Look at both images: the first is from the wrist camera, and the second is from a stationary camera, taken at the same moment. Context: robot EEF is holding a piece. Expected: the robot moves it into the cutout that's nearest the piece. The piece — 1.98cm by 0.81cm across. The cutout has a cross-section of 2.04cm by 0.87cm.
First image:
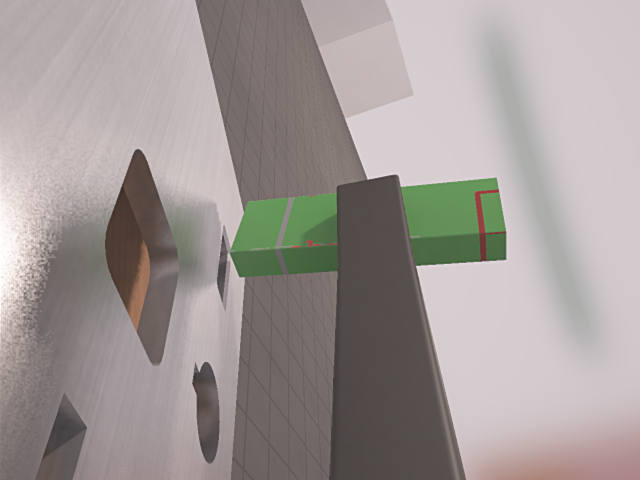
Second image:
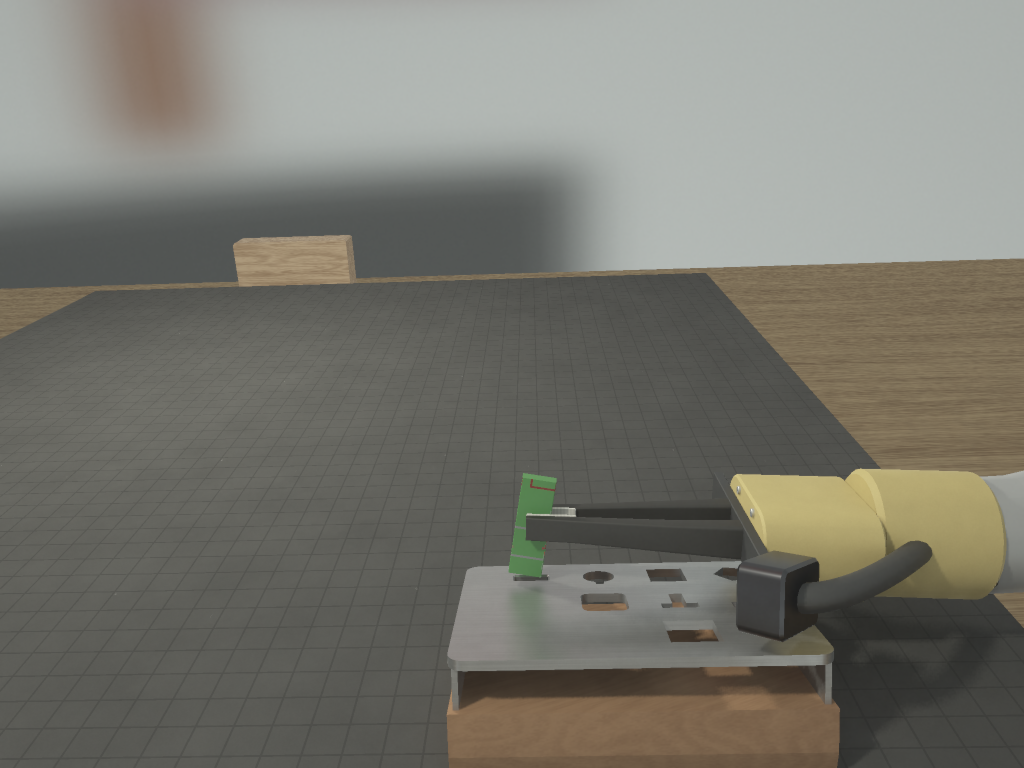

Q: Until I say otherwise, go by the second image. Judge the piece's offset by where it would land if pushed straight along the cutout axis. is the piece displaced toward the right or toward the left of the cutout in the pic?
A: toward the left

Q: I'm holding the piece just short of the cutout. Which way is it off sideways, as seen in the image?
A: Left.

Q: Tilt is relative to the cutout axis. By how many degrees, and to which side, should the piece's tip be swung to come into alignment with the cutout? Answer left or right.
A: 10 degrees, right

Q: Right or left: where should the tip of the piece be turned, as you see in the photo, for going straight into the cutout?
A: right

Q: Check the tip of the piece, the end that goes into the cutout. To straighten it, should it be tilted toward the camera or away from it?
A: Toward the camera

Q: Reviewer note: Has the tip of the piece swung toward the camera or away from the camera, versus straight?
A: The tip has swung 7° away from the camera.

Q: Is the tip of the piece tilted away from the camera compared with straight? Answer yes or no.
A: yes

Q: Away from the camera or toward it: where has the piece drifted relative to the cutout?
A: Toward it

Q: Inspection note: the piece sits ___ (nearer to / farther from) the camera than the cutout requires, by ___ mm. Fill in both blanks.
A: Nearer to, 5.3 mm

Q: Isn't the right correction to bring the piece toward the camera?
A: No
